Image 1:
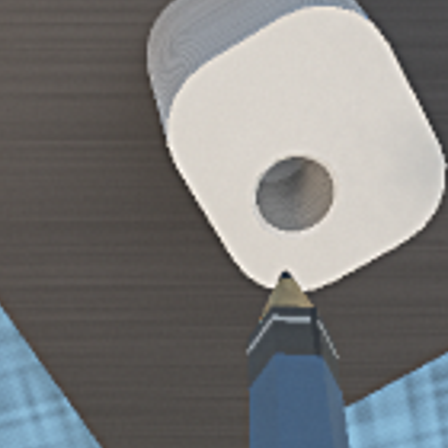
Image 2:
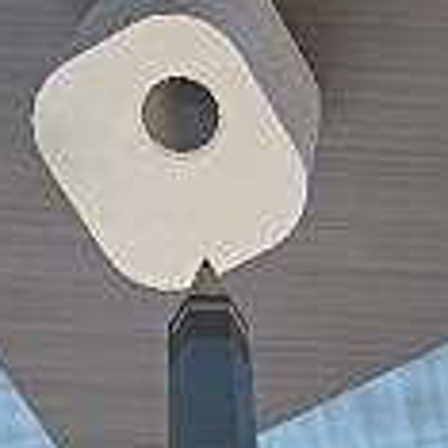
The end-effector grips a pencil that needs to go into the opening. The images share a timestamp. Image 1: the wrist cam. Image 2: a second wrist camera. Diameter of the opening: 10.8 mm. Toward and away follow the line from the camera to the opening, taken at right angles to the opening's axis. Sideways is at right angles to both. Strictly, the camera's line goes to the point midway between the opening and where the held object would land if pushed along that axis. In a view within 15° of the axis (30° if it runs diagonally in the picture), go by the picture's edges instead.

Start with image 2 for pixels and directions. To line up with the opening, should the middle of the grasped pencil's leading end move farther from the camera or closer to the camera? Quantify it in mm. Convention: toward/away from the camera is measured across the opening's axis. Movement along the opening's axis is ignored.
Closer, 2.7 mm
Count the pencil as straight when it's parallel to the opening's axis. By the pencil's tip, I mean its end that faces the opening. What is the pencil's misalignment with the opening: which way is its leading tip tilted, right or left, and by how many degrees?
Left, 7 degrees
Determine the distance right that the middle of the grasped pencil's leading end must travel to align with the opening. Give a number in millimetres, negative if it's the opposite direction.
-8.9
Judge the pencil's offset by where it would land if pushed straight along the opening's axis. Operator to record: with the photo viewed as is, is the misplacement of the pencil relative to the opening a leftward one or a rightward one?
Rightward
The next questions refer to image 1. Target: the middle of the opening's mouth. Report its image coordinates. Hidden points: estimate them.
(296, 196)
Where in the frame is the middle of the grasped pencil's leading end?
(285, 273)
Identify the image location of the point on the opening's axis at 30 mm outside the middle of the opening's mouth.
(336, 285)
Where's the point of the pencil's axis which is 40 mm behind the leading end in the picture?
(299, 444)
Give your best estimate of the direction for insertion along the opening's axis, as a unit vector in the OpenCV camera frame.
[-0.06, -0.49, 0.87]
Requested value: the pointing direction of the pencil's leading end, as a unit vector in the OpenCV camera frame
[0.06, -0.48, 0.88]
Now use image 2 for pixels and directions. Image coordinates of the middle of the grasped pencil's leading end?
(205, 262)
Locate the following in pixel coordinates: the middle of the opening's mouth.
(179, 116)
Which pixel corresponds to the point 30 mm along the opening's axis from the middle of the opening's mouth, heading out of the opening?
(150, 193)
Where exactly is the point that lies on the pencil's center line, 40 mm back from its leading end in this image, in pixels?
(211, 418)
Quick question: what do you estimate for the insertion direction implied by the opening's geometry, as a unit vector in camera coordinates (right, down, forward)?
[0.07, -0.50, 0.86]
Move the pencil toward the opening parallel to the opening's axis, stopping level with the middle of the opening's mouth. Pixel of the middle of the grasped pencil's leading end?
(235, 156)
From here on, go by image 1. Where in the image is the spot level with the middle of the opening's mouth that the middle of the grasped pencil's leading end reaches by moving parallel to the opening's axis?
(241, 160)
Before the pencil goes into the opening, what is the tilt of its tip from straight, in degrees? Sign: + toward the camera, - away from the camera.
-3°
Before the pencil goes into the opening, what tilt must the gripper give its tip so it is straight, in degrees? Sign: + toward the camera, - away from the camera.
+3°
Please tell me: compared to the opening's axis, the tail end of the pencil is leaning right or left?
Left
